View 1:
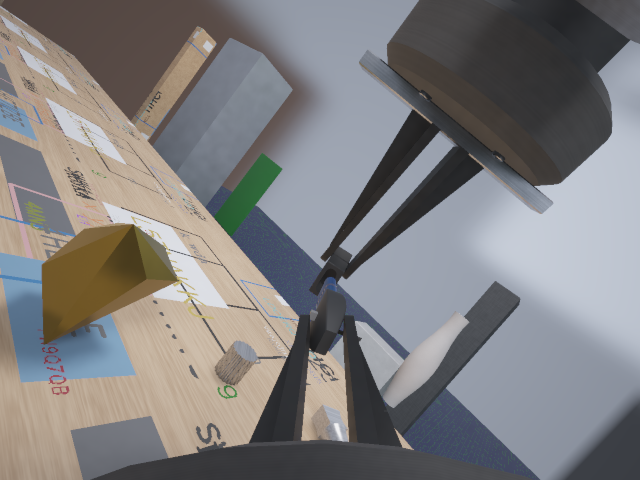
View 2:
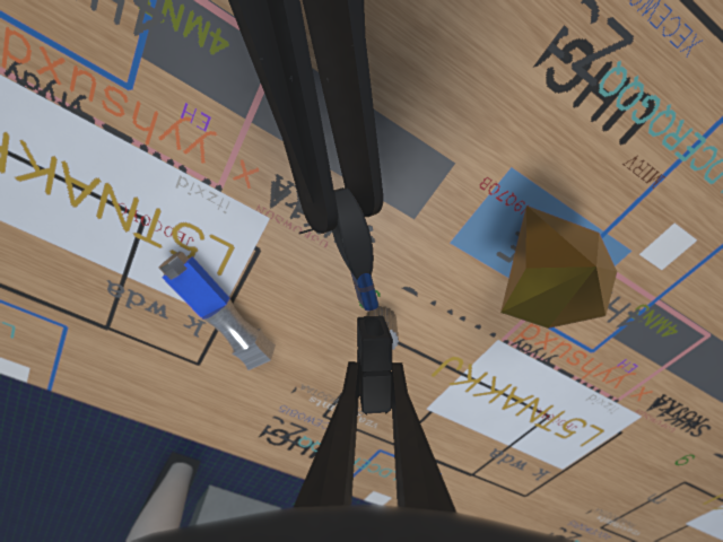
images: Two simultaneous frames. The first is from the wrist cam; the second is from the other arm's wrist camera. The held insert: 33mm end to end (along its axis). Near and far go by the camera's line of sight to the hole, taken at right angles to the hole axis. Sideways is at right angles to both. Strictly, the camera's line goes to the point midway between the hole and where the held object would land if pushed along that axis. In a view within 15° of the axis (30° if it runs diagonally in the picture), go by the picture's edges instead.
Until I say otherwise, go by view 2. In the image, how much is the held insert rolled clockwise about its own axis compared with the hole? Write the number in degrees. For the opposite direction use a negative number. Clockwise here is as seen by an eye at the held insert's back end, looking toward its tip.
-7
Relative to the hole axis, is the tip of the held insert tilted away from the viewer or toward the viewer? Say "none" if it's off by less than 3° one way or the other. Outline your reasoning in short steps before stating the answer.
If it were straight, the held insert would be seen about 70° from end-on
It's seen about 69° from end-on
Its back end leans 70 - 69 = 1° toward the viewer, so its tip points away from the viewer
So: none
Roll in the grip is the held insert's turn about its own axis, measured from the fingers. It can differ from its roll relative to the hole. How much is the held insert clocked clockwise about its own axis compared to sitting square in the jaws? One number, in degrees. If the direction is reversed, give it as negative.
23
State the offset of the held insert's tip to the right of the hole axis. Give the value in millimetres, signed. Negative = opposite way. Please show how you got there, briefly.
Tip at (368, 303), hole at (373, 326)
Gap along the axis ≈ 7.6 mm
Pushed straight in, it lands at (368, 327)
Its miss has a component of 5.3 px to the left
Scale that way ≈ 3.43 px/mm
Offset = 5.3 / 3.43 = 1.5 mm
So: -1.5
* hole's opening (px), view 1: (326, 281)
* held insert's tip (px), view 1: (326, 289)
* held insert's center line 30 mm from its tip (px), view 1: (325, 337)
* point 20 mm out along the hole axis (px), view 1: (314, 301)
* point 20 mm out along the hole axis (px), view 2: (374, 260)
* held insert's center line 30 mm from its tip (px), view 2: (341, 199)
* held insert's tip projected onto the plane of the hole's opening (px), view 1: (330, 282)
